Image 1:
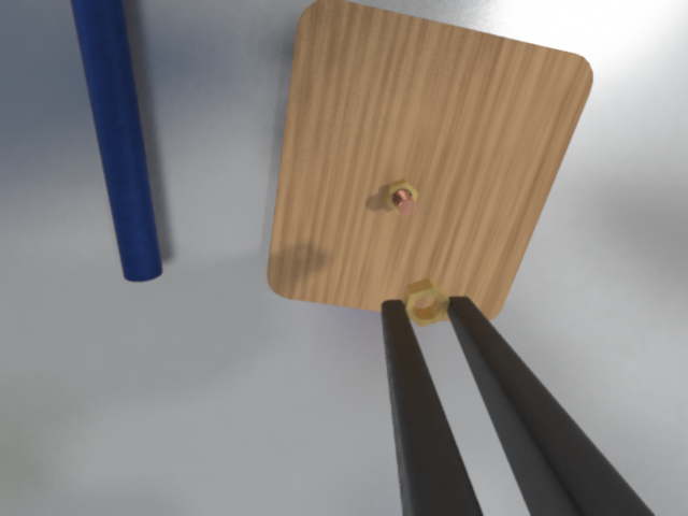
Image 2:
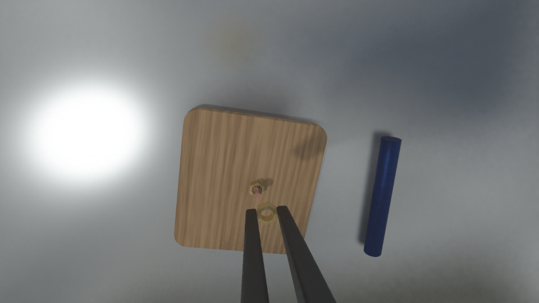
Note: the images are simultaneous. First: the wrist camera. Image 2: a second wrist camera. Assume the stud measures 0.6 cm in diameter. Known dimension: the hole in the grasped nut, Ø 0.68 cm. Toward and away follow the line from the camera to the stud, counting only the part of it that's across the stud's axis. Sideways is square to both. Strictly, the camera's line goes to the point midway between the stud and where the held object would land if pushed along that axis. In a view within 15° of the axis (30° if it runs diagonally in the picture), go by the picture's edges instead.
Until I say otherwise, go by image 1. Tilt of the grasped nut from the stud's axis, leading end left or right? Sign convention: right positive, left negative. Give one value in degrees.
0
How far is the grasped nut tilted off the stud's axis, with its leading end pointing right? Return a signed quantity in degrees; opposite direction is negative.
0
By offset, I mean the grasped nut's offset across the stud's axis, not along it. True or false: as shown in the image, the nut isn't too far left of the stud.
False
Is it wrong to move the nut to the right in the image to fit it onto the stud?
No
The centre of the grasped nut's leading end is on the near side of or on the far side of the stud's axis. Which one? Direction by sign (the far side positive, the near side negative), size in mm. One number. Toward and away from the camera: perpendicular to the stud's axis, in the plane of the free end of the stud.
8.6
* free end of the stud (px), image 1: (407, 208)
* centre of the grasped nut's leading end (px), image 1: (422, 296)
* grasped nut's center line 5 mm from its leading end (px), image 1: (426, 307)
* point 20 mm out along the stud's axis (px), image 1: (420, 231)
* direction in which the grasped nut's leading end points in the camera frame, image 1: [-0.04, -0.43, 0.90]
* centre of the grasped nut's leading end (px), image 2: (266, 210)
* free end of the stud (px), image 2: (257, 197)
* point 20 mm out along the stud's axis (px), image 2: (260, 213)
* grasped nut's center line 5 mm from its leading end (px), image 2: (267, 215)
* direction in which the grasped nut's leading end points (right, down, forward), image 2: [-0.10, -0.32, 0.94]
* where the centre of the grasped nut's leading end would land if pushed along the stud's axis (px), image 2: (260, 181)
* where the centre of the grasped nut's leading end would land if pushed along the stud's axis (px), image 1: (399, 239)
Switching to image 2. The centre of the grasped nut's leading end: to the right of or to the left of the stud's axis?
right
